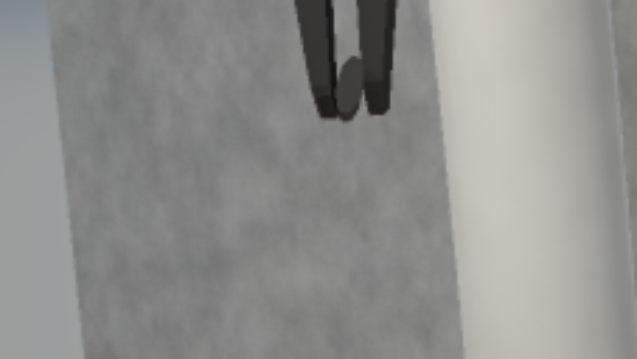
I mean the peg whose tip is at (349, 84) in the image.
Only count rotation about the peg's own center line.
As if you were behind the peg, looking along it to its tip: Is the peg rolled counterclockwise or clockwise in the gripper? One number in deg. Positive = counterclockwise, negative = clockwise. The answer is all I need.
+16

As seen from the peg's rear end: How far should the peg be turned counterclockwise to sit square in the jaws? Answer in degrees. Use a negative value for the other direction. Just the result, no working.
-16
